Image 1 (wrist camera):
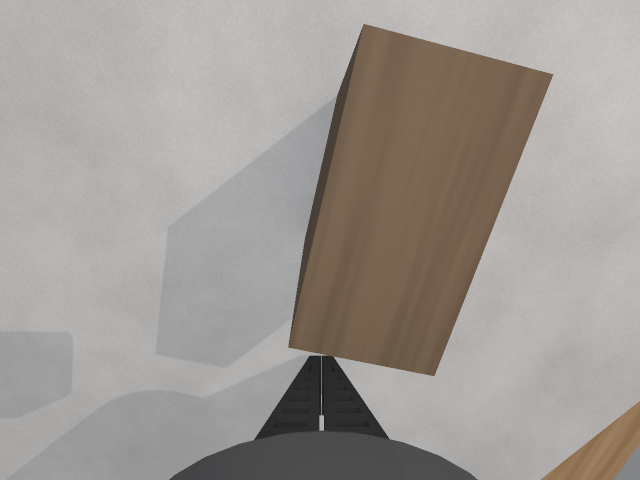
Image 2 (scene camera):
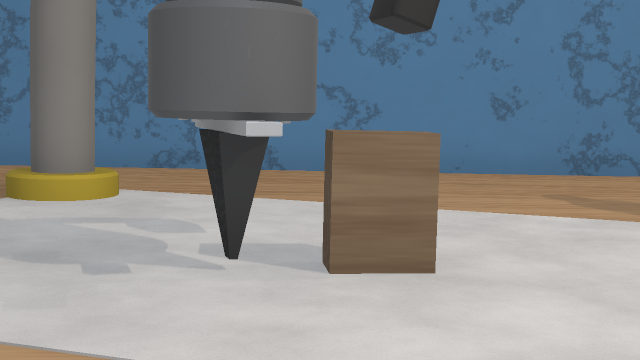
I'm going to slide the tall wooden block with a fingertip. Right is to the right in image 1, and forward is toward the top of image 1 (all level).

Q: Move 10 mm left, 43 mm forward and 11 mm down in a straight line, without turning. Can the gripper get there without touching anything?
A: No.
